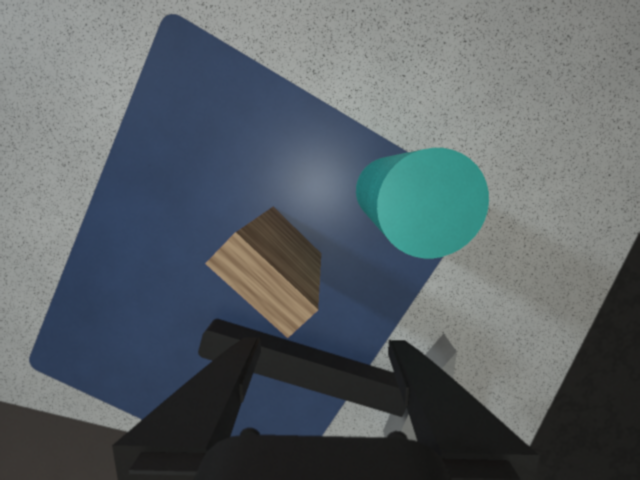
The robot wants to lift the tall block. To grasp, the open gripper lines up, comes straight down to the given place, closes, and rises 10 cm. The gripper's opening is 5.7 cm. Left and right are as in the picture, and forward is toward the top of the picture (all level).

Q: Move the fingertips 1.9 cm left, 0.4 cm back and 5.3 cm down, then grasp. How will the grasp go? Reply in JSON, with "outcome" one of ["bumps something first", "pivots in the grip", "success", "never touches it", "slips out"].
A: {"outcome": "slips out"}
